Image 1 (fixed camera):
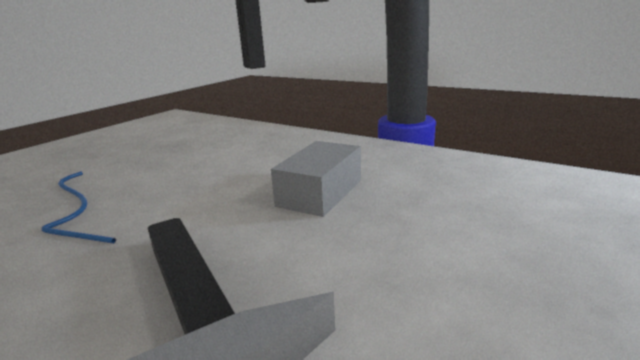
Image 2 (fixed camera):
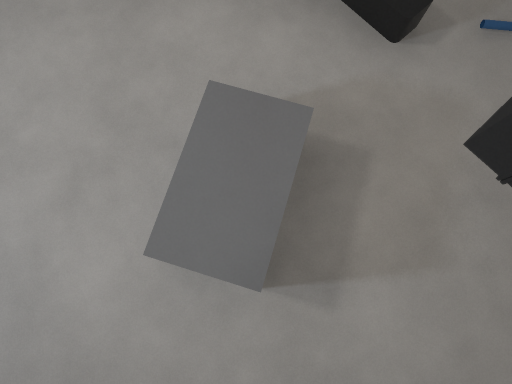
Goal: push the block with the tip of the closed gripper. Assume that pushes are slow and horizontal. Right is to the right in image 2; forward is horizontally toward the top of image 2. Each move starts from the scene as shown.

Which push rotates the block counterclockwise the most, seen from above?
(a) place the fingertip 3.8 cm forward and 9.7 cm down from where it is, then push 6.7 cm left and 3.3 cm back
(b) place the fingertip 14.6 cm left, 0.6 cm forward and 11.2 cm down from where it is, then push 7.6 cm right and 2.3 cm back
(b)

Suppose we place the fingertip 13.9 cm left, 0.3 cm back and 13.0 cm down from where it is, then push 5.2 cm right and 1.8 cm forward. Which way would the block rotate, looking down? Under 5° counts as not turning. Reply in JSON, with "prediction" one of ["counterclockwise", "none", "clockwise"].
{"prediction": "counterclockwise"}

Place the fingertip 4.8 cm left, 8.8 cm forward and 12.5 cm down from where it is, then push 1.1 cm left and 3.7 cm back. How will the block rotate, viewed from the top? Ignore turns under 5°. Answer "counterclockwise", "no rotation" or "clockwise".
no rotation

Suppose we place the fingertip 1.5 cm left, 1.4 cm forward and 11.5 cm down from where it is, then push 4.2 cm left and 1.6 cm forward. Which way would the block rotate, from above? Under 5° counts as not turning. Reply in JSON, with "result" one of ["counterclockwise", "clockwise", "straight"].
{"result": "counterclockwise"}

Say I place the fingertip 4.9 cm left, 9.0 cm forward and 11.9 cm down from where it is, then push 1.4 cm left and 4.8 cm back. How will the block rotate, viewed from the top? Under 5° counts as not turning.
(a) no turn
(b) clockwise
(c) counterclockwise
a

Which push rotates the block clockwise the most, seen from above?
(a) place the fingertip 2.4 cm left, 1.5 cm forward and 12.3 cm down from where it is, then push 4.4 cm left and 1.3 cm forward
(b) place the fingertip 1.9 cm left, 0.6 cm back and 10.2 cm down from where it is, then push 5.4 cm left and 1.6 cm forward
(b)

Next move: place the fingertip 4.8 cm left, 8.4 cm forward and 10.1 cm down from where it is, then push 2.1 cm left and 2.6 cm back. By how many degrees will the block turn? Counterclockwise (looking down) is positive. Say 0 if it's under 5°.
8

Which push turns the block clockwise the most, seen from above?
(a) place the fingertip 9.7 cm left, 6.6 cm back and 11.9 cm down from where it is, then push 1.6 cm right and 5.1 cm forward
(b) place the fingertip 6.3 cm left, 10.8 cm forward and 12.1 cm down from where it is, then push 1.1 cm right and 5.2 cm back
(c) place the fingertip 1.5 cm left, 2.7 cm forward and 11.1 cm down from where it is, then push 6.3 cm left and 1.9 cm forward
(b)

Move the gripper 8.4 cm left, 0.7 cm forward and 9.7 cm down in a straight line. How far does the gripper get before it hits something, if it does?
About 12.2 cm
